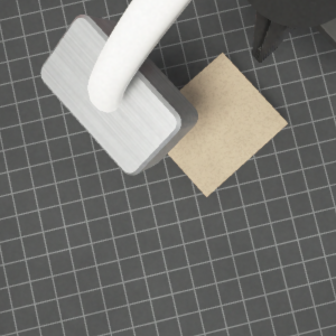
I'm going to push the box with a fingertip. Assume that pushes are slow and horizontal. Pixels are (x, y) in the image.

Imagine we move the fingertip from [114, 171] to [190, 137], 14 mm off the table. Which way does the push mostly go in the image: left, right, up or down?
right

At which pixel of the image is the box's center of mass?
[214, 127]

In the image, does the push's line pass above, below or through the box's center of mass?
Through it

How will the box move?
It slides along with almost no turn.
